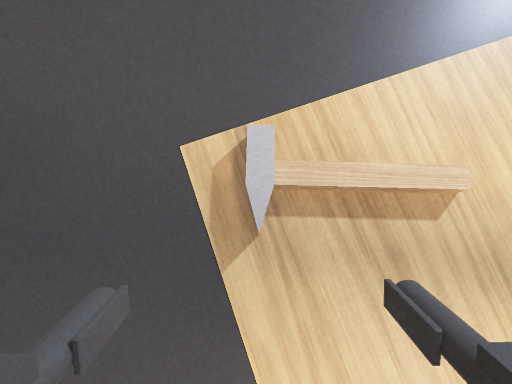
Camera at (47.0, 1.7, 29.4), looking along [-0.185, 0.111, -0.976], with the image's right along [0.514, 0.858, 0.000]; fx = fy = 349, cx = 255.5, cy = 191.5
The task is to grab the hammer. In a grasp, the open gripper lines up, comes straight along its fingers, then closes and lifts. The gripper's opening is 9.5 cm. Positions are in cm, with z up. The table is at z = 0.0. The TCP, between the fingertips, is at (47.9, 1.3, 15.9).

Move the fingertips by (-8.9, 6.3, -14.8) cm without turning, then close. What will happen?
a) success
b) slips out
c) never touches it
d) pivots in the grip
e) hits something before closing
a
